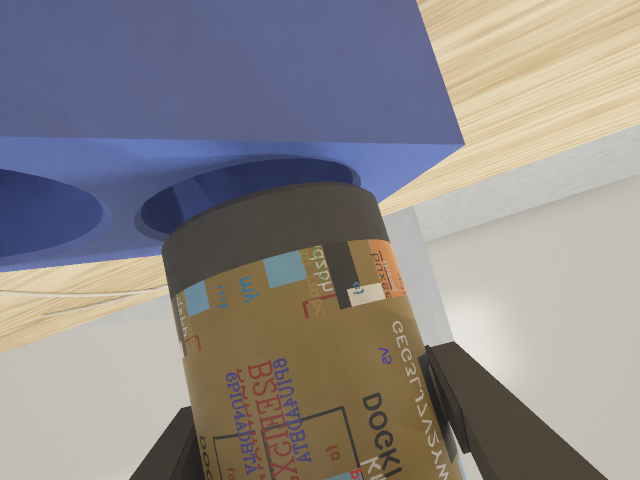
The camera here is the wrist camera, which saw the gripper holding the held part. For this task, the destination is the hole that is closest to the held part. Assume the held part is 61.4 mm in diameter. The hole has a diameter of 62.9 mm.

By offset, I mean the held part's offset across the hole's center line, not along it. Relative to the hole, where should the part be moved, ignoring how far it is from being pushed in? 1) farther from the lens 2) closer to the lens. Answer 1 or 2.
1

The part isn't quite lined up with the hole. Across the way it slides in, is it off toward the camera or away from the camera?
toward

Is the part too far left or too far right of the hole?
right

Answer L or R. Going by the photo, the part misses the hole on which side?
R

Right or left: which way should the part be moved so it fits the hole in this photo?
left

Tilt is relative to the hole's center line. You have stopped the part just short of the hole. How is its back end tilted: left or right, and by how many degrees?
Right, 2°

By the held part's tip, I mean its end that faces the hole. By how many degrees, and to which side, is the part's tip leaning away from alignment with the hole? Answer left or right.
2 degrees, left
